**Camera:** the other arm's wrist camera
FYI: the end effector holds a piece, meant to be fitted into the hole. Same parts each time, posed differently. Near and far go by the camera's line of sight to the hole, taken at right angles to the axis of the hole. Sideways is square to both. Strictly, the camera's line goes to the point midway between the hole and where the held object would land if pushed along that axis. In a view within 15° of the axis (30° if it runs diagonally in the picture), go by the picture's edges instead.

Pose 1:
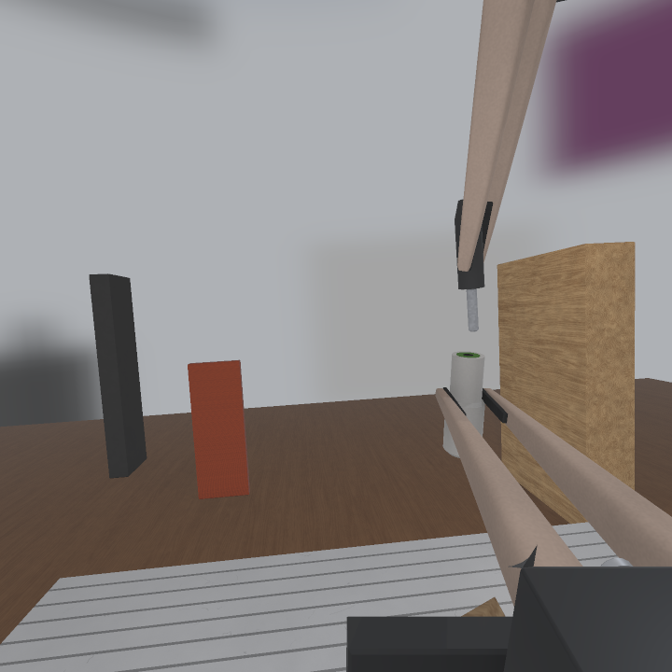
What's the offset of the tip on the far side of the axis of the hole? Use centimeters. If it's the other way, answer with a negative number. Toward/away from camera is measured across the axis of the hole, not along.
-0.04
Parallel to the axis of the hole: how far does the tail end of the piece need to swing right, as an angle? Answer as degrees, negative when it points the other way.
+6
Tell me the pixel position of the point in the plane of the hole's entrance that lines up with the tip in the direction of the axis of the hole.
(471, 355)
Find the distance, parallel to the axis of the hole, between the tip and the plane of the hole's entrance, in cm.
1.05 cm

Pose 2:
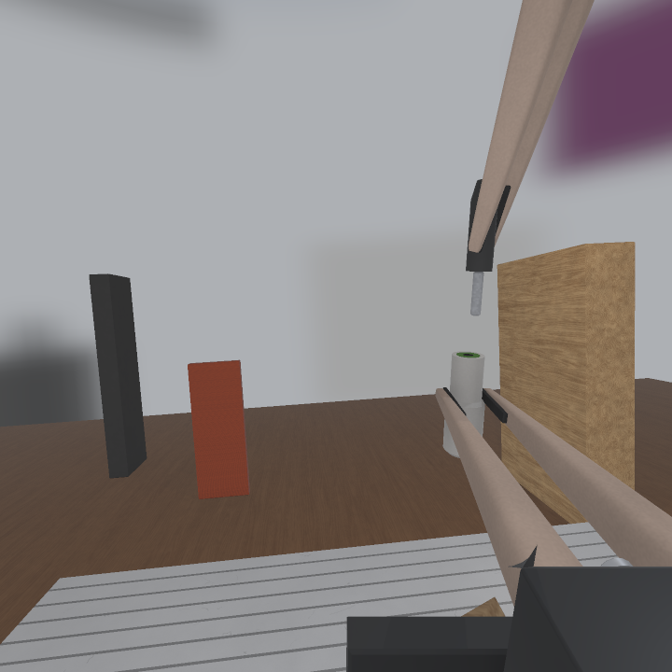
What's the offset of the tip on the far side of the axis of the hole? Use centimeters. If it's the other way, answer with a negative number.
-0.02
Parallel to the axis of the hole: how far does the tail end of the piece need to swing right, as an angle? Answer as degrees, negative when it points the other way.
0
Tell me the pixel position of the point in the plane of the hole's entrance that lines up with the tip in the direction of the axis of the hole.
(472, 355)
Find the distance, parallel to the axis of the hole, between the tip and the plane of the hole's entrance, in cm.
1.71 cm

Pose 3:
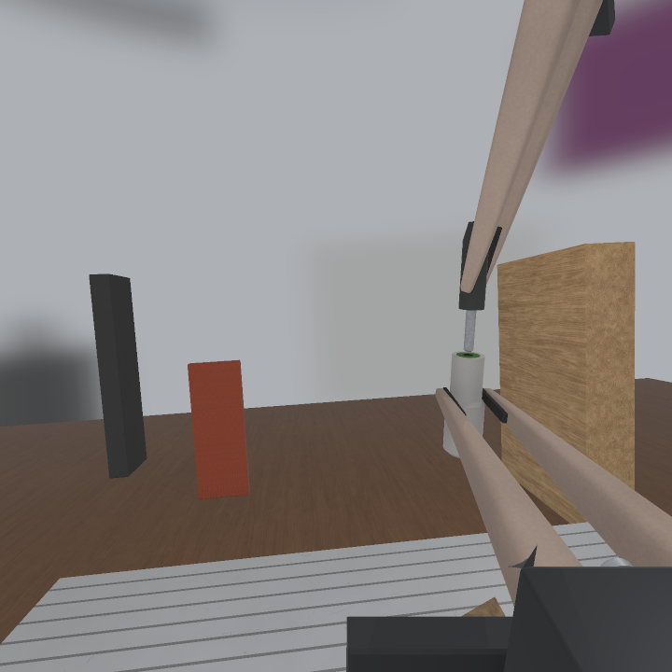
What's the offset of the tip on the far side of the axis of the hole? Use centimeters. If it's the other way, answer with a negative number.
0.00
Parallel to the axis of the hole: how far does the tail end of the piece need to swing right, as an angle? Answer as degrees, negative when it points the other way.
0
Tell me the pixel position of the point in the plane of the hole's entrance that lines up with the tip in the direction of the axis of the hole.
(468, 355)
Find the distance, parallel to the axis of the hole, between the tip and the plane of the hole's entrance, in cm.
0.17 cm

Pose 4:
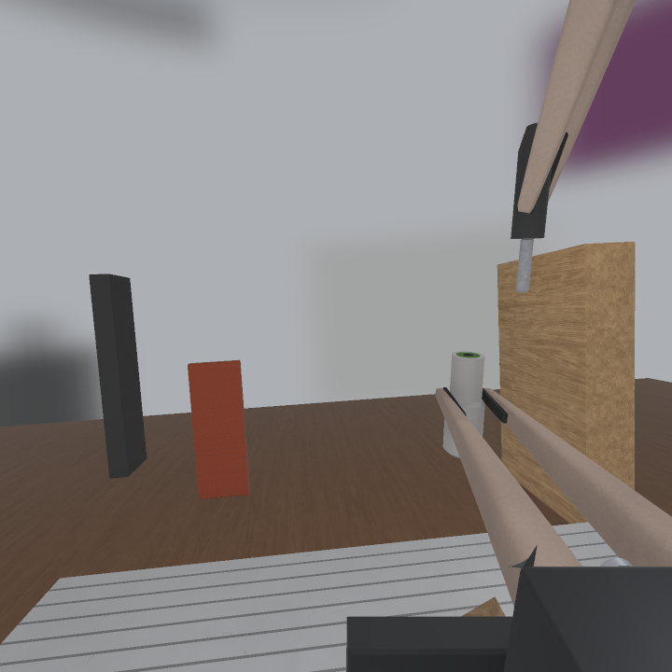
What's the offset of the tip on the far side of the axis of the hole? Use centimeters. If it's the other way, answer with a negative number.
-1.95
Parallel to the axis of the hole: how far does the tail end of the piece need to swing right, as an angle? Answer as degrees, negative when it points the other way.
0
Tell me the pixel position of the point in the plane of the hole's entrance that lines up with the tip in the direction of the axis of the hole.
(514, 371)
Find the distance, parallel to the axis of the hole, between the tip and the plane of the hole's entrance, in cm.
2.87 cm

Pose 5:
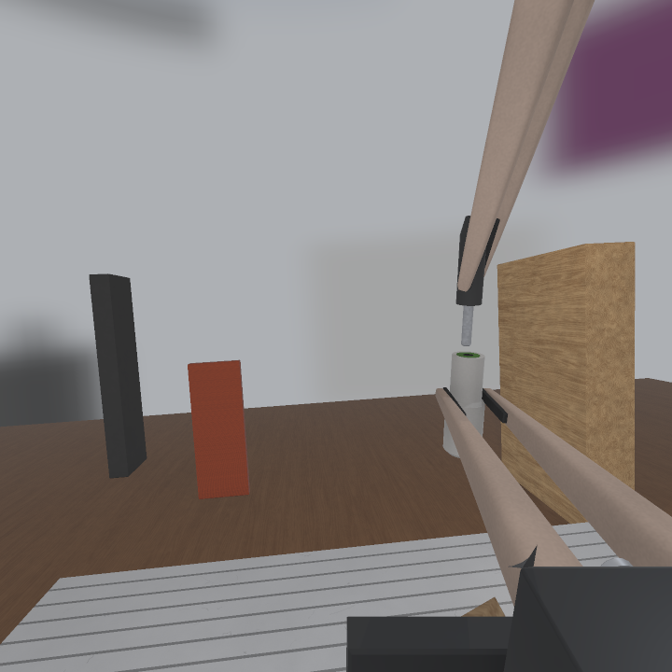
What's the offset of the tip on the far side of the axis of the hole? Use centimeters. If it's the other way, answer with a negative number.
+0.04
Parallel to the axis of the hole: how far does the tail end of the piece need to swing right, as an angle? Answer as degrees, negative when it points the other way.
0
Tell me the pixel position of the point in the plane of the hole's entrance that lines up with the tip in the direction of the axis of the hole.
(465, 354)
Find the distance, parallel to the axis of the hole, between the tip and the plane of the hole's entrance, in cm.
0.40 cm

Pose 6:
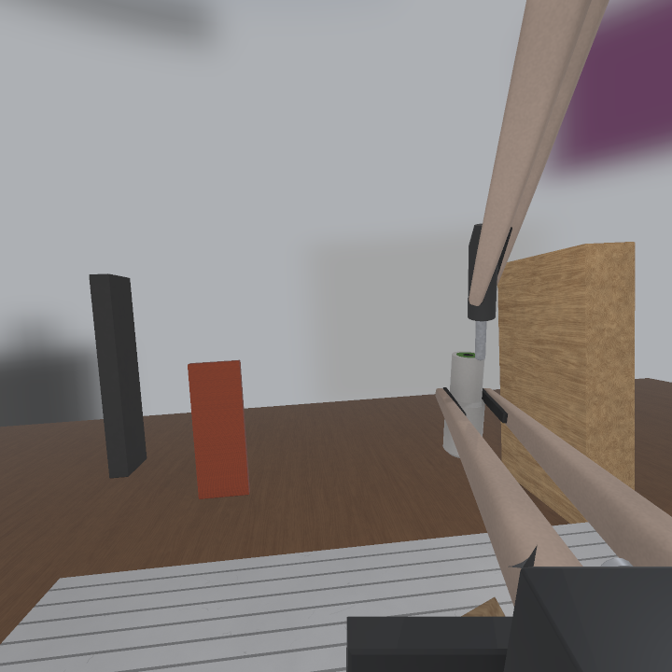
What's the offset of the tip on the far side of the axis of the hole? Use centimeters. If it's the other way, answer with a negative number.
-0.70
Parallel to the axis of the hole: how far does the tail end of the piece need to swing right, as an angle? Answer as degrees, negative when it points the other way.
+2
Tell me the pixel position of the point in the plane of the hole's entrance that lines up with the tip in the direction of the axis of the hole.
(480, 360)
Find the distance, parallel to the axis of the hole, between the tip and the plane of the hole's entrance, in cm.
0.04 cm
